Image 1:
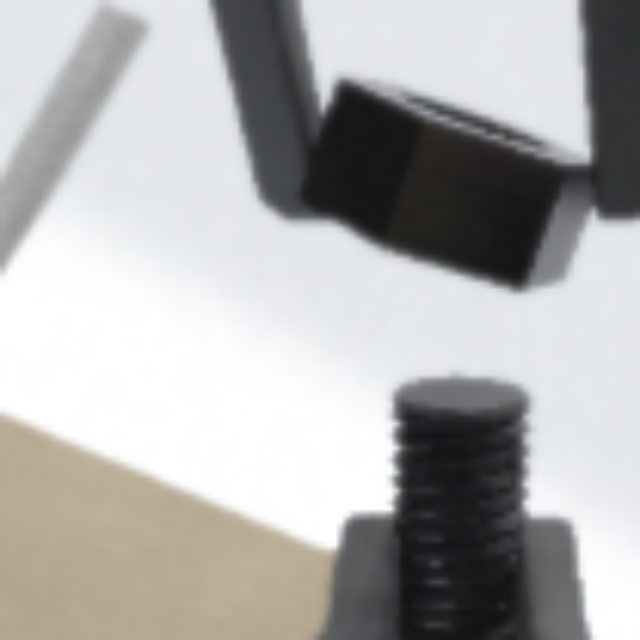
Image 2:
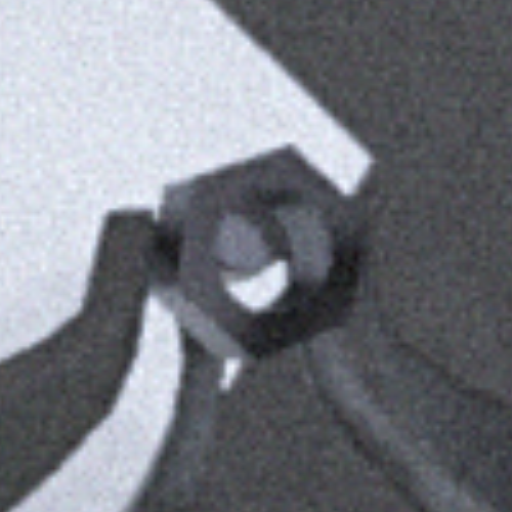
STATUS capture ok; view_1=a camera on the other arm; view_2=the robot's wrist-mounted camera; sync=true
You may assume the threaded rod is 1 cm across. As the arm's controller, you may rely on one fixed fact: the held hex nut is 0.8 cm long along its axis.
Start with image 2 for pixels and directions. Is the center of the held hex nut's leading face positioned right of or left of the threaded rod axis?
left
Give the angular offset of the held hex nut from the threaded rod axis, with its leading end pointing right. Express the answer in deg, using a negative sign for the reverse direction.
-18
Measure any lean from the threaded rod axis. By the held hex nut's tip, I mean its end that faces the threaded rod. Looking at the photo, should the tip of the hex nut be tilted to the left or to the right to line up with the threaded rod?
To the right.
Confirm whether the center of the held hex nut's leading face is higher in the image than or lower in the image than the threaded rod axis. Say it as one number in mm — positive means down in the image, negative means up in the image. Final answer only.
+3
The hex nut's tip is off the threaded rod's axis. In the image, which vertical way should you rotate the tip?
Up
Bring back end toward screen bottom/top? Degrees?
Toward screen bottom, 3°
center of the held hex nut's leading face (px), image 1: (433, 244)
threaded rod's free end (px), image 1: (461, 392)
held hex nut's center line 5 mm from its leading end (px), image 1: (458, 173)
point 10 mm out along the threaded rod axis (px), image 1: (463, 248)
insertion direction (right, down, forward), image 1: [-0.03, 0.97, 0.25]
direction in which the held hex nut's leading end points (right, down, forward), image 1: [-0.34, 0.91, 0.22]
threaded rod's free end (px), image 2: (248, 223)
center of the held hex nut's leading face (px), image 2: (238, 254)
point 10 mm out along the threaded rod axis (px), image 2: (255, 221)
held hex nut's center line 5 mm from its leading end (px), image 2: (259, 252)
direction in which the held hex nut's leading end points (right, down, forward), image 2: [-0.45, 0.15, 0.88]
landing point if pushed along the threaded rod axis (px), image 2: (232, 254)
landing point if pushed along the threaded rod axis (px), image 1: (431, 401)
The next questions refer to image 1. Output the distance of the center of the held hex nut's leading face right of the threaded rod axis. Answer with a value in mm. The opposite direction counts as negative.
-2
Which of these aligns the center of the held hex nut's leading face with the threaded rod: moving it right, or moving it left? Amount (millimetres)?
right, 2 mm
